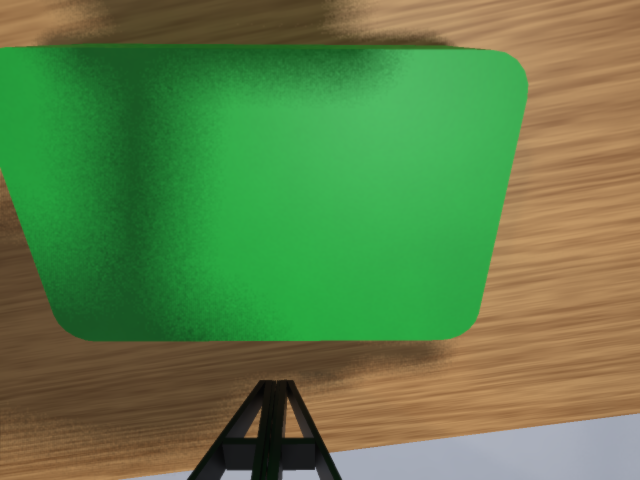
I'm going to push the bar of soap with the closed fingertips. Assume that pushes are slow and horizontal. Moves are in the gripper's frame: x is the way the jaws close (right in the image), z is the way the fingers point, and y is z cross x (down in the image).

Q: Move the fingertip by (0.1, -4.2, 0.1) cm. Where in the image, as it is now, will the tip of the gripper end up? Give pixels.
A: (272, 253)

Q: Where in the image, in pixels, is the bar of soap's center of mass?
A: (268, 195)

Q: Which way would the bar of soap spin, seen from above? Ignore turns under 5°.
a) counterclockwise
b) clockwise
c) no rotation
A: c
